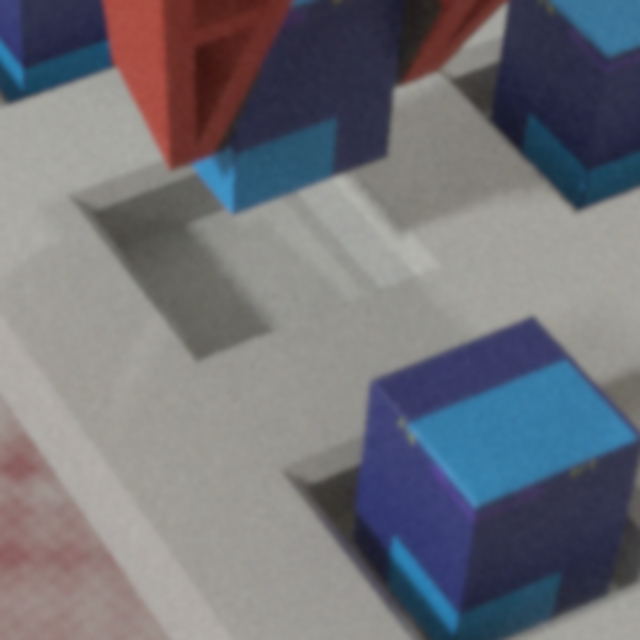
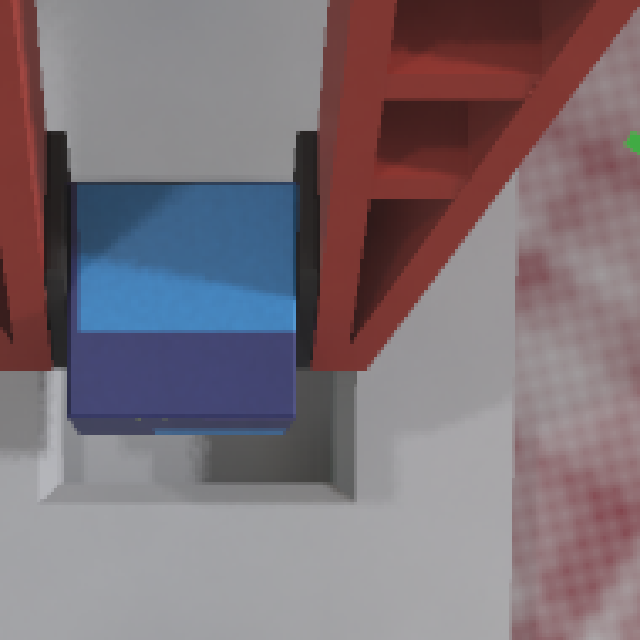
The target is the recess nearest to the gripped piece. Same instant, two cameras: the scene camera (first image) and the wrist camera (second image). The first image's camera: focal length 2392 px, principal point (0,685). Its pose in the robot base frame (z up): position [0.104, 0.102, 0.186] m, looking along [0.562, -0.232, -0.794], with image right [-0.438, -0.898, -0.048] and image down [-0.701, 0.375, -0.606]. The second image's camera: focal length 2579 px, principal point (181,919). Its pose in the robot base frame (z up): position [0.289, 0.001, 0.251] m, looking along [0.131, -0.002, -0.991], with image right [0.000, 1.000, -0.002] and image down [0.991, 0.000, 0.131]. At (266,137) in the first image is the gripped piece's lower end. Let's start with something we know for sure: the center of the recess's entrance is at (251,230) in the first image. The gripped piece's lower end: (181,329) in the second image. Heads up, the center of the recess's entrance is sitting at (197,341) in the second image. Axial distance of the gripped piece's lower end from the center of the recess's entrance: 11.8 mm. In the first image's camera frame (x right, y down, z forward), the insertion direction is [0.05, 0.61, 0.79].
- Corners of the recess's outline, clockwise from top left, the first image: (89,199), (294,124), (417,262), (204,345)
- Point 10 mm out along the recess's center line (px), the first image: (254,156)
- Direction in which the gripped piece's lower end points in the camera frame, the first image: [0.05, 0.60, 0.80]
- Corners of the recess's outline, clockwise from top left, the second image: (57,198), (337,198), (335,482), (58,482)
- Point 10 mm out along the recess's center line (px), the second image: (197,331)
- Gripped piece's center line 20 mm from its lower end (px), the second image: (181,304)
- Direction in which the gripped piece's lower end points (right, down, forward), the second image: [0.00, -0.13, 0.99]
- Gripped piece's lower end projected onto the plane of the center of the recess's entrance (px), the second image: (182,342)
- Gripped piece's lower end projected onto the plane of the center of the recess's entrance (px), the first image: (262,225)

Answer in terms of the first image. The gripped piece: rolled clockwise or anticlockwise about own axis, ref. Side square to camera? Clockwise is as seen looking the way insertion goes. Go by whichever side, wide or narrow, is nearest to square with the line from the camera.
Anticlockwise

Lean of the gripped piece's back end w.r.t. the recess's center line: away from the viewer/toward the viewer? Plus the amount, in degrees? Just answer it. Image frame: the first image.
Toward, 0.2°

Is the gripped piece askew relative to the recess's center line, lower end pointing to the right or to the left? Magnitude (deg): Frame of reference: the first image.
0.0°

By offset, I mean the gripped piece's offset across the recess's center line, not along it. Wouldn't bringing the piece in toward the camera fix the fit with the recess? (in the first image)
Yes

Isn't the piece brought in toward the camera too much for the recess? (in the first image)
No
